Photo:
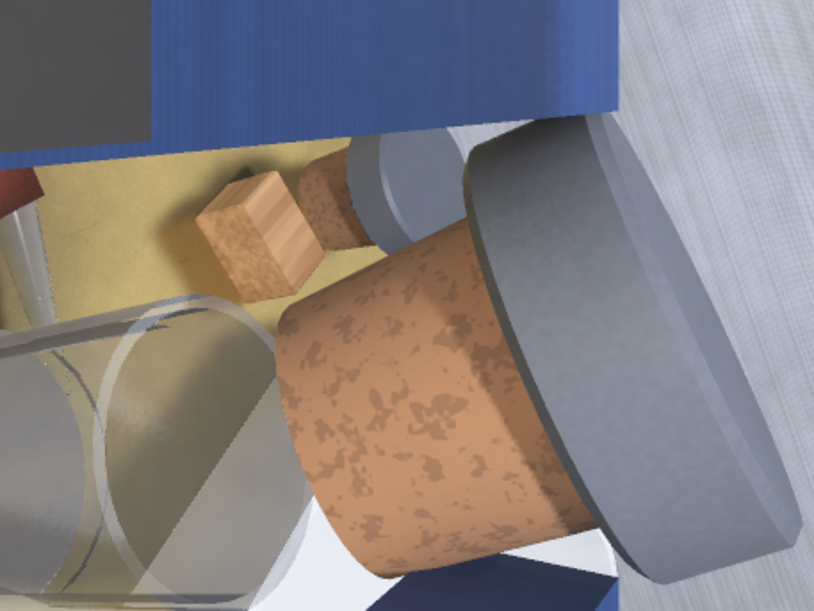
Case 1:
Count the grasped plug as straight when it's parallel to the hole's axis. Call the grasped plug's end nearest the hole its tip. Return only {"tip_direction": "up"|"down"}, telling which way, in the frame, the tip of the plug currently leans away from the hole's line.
{"tip_direction": "down"}
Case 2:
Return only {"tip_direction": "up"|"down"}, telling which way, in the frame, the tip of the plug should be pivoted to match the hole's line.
{"tip_direction": "up"}
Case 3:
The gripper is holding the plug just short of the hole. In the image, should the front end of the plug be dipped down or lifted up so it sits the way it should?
up
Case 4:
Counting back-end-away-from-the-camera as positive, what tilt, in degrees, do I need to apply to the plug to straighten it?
-19 degrees
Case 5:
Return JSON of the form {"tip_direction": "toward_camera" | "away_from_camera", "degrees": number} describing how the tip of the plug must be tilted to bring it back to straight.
{"tip_direction": "away_from_camera", "degrees": 19}
